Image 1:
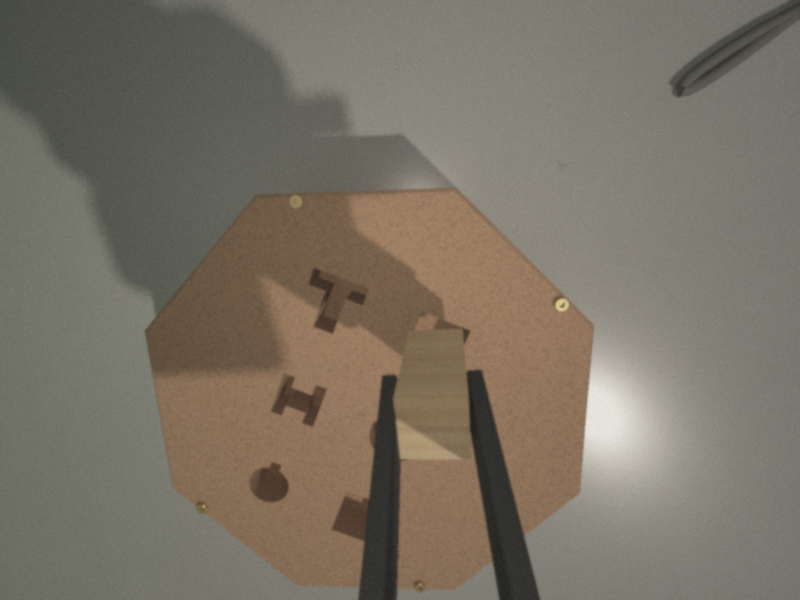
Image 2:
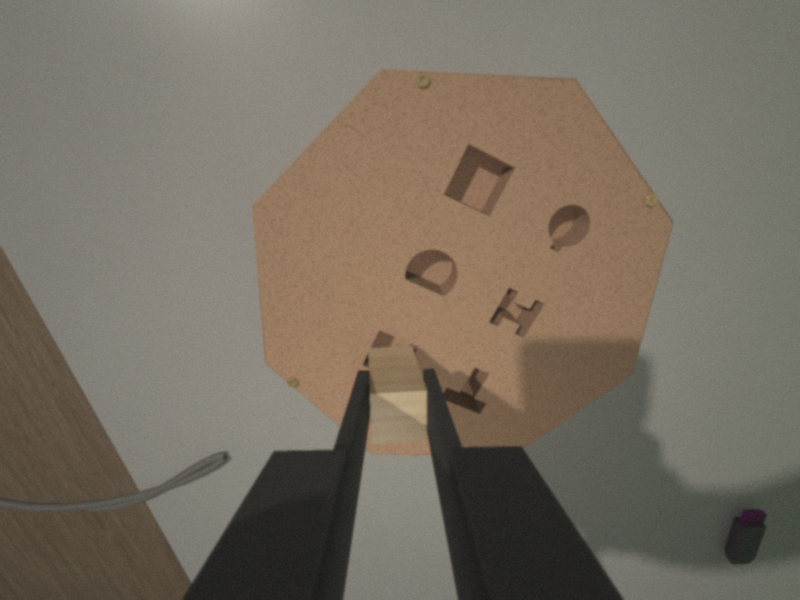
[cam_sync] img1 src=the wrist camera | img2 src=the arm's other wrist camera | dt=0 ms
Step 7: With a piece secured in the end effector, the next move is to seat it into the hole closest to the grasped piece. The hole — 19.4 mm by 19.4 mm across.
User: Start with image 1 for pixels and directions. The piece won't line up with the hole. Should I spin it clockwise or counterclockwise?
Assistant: Spin it 26° clockwise.
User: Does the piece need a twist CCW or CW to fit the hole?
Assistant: It needs a 26° twist CW.
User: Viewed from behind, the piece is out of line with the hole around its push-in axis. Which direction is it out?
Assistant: Counterclockwise
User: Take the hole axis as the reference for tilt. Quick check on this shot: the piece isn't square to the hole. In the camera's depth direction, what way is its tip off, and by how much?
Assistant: Toward the camera, 6°
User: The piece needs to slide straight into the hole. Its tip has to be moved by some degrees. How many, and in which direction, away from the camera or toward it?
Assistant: 6 degrees, away from the camera.
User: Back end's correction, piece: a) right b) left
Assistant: a
